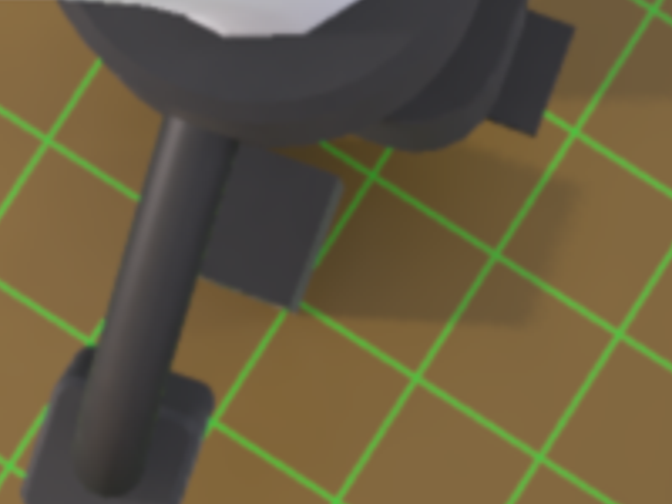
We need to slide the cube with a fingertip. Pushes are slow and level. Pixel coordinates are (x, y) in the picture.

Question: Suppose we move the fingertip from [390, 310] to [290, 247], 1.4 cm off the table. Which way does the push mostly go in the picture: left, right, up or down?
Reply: left

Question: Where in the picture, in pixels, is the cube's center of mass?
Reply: [252, 222]

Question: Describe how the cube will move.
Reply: It slides along with almost no turn.
